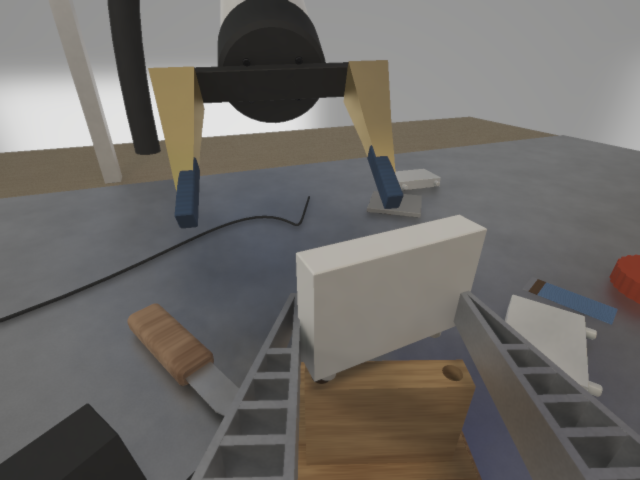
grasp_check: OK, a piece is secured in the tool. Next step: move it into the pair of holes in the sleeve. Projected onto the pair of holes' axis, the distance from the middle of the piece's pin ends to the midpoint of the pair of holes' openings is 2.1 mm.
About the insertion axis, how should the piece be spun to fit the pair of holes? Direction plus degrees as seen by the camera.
CW 24°
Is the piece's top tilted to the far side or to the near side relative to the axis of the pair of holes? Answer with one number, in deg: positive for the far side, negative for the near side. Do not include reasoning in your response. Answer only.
0
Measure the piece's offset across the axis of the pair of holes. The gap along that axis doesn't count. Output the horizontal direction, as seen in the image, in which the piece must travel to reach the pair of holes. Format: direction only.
right
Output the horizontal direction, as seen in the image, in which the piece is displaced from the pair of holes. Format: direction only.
left
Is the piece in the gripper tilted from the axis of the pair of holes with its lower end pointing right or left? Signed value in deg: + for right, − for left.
0
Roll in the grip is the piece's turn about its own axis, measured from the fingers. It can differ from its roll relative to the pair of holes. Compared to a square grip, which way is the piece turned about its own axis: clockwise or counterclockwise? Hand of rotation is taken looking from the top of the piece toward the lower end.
Counterclockwise
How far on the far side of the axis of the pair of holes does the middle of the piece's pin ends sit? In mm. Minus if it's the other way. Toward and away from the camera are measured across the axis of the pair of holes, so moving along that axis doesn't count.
7.6
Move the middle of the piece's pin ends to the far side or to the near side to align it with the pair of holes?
Near side
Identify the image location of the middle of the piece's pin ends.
(383, 352)
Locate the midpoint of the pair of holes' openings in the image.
(387, 374)
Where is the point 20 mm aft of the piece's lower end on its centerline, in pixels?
(388, 310)
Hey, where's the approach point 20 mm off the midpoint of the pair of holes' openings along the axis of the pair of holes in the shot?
(393, 331)
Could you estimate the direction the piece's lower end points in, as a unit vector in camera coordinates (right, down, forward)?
[0.00, 0.88, 0.48]
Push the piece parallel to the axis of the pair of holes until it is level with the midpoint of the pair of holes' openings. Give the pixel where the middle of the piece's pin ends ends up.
(382, 356)
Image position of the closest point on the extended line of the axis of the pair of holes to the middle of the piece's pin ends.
(387, 370)
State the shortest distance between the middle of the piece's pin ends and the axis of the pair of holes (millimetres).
7.9
